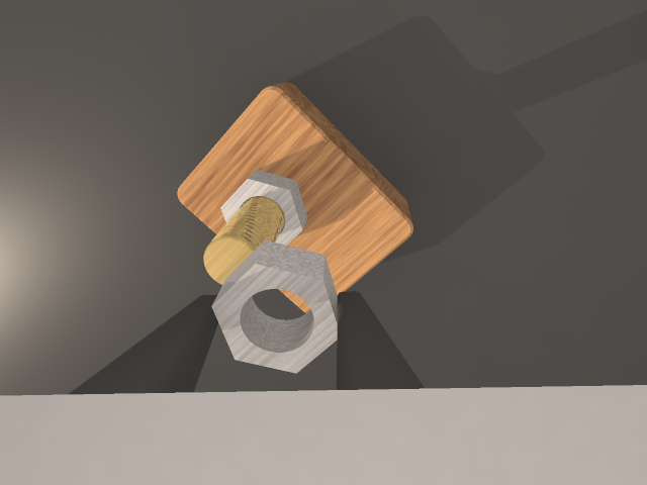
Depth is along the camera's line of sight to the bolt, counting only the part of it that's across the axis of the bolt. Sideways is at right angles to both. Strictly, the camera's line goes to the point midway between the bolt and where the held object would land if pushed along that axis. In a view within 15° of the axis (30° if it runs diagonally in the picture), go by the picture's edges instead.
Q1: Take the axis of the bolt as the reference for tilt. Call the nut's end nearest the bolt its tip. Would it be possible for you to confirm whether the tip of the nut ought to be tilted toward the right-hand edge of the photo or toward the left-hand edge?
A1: It ought to be tilted toward the right-hand edge.
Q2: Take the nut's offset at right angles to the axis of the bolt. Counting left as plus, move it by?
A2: 11.8 mm
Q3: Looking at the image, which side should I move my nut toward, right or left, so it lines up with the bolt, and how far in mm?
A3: Left, 11.8 mm
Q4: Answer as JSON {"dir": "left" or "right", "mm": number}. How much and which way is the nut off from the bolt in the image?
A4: {"dir": "right", "mm": 11.8}
